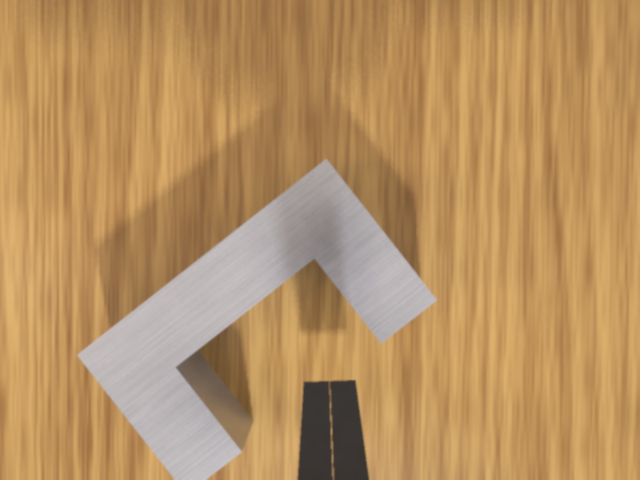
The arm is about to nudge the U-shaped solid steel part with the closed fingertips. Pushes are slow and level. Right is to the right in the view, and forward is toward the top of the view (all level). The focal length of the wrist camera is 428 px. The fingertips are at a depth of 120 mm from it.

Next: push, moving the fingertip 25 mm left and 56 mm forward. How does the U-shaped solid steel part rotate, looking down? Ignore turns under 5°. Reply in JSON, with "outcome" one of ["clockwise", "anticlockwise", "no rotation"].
{"outcome": "anticlockwise"}
